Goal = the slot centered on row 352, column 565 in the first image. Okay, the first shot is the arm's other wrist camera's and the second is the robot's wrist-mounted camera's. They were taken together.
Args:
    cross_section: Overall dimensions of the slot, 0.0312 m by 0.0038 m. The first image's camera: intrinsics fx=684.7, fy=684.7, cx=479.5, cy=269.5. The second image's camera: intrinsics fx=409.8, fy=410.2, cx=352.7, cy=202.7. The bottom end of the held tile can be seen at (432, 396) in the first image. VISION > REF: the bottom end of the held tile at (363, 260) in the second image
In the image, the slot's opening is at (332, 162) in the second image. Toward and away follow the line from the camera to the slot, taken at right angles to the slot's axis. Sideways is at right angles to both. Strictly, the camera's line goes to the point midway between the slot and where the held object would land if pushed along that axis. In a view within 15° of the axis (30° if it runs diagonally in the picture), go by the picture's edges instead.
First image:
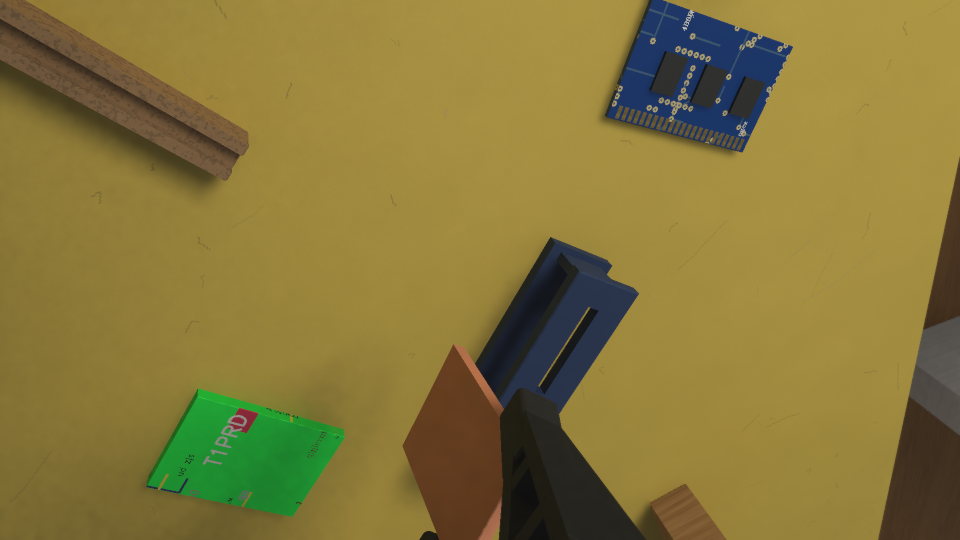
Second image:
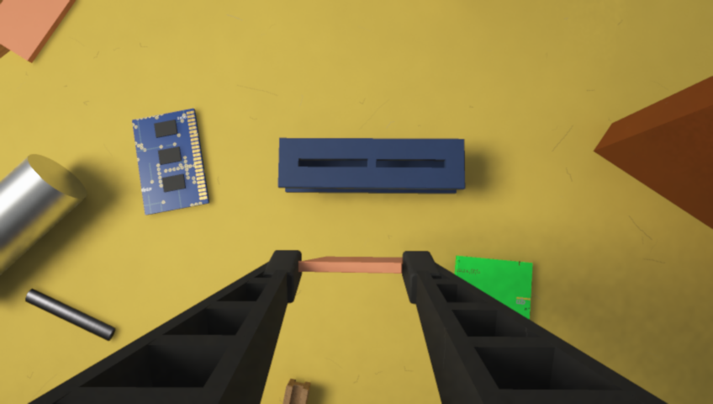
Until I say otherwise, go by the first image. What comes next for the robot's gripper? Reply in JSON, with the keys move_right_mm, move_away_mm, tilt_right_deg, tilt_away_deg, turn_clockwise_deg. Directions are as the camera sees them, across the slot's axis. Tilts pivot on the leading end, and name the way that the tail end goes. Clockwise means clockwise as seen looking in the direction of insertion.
{"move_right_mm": 37.2, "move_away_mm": 24.7, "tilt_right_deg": -4, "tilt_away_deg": 3, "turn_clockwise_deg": 0}
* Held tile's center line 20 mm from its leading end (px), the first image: (457, 446)
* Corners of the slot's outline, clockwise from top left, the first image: (588, 307), (598, 310), (544, 394), (534, 391)
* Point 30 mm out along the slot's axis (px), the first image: (612, 420)
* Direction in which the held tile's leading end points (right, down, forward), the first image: [-0.34, -0.40, 0.85]
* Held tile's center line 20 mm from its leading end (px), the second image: (358, 263)
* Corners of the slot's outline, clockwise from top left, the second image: (298, 158), (367, 158), (367, 167), (298, 166)
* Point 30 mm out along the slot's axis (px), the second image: (326, 147)
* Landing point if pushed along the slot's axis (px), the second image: (363, 258)
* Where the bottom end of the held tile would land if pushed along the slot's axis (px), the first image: (417, 356)
